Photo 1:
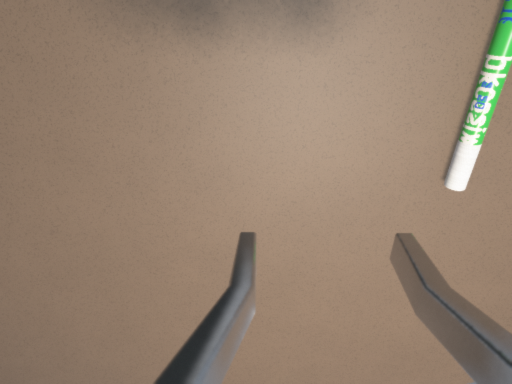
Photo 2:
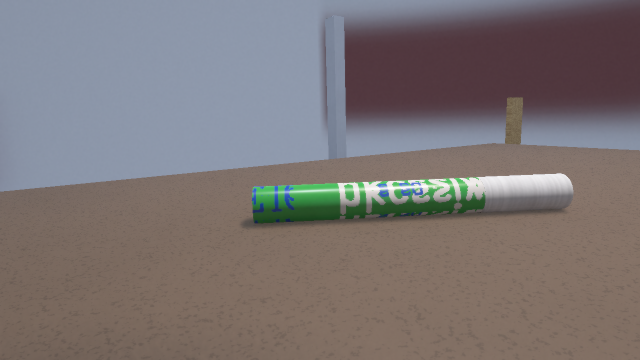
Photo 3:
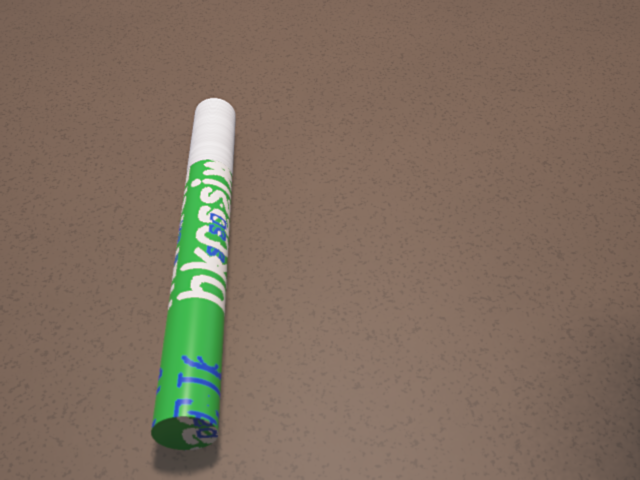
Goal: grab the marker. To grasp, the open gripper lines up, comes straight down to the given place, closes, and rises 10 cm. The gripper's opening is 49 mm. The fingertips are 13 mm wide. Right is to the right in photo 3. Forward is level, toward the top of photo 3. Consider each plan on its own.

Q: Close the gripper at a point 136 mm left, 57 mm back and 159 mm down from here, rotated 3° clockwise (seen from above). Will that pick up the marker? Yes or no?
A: Yes

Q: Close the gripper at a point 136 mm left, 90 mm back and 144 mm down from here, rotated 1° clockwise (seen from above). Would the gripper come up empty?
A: Yes

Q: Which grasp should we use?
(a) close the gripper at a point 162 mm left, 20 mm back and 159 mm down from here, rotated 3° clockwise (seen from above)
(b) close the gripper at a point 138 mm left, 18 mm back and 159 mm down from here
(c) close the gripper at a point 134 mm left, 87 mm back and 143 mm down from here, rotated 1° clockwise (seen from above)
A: (b)

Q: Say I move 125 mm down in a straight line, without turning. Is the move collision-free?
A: Yes

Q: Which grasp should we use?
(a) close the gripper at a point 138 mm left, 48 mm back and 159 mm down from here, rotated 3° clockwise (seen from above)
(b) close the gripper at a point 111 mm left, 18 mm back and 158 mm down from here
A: (a)
